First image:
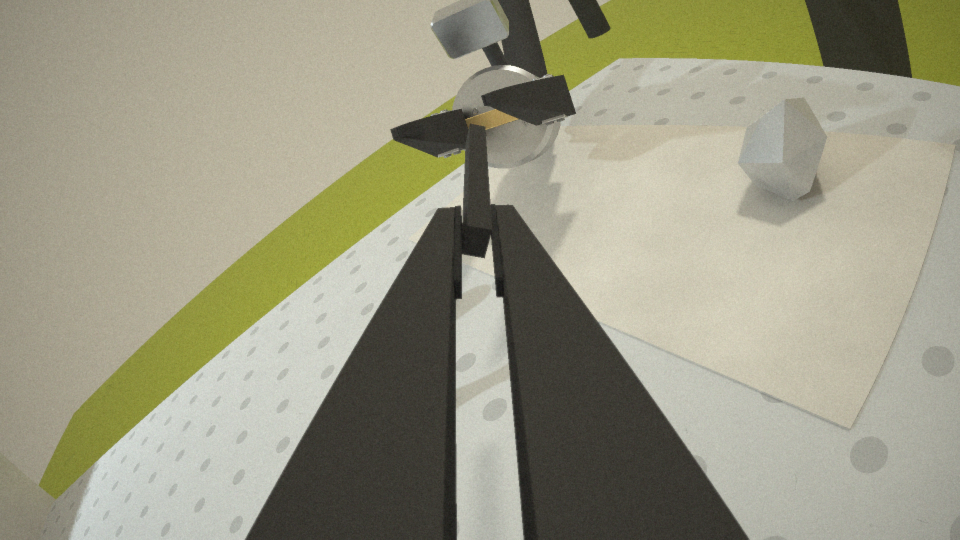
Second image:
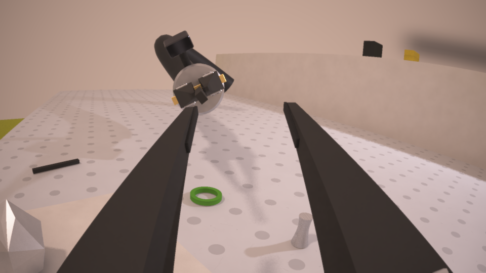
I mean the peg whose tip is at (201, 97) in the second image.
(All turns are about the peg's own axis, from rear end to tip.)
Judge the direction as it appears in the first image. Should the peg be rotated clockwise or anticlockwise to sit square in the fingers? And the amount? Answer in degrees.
anticlockwise, 14°
